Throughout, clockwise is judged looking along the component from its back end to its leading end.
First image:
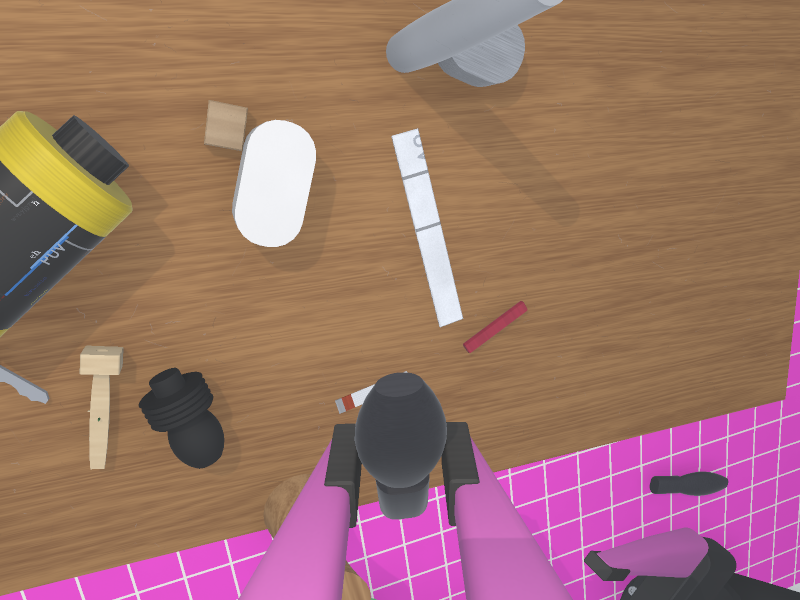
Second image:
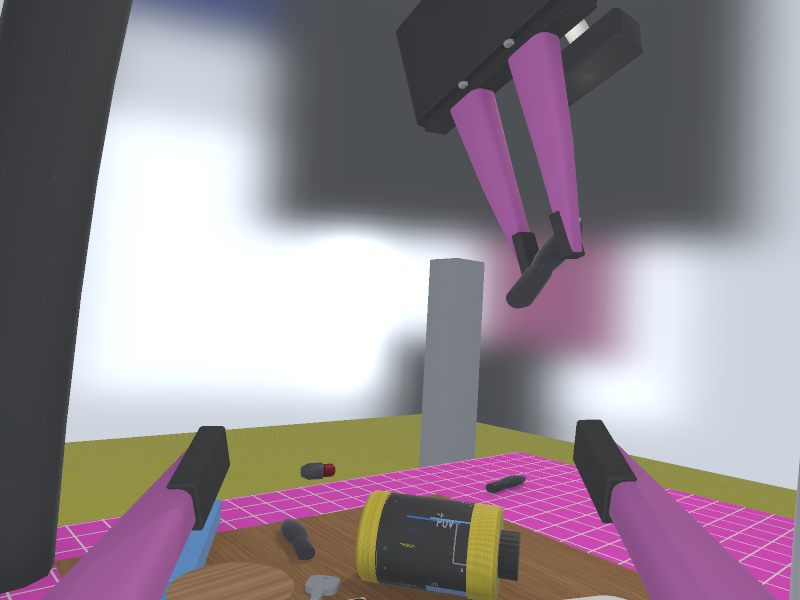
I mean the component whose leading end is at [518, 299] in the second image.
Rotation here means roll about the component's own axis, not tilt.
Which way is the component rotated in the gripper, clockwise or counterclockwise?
Counterclockwise
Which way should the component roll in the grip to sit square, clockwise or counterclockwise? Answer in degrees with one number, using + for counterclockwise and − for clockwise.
-6
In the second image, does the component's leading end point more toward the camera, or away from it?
Toward
